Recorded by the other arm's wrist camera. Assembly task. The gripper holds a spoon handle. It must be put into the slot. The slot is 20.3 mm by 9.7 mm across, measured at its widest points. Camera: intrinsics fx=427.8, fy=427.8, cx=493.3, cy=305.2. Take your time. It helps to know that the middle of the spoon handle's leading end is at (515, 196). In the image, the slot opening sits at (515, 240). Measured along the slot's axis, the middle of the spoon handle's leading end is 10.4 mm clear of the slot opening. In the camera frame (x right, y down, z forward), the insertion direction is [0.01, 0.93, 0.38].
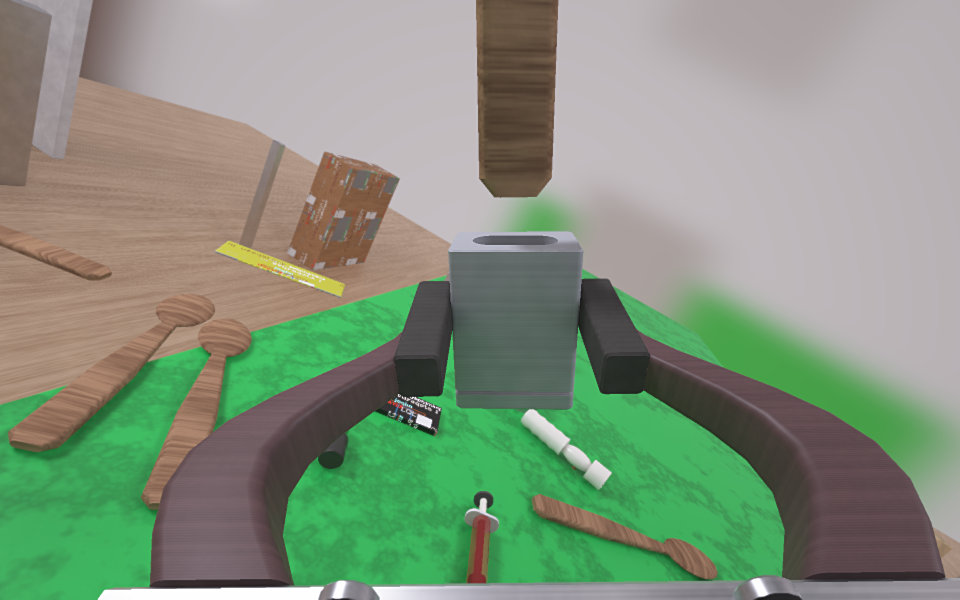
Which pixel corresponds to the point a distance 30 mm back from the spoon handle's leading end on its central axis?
(516, 42)

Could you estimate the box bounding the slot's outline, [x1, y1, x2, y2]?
[472, 235, 557, 245]

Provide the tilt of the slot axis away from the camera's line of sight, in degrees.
76.7°

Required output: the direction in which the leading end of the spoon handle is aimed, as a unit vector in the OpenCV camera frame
[0.01, 0.94, 0.33]

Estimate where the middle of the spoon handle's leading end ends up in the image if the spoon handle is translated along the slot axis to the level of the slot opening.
(515, 242)

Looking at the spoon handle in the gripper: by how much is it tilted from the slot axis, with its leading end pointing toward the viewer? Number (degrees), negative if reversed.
2.7

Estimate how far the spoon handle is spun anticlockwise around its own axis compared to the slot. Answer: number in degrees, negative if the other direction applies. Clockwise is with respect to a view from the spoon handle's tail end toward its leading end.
9.7

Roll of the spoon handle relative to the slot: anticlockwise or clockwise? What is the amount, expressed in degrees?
Anticlockwise, 9.7°
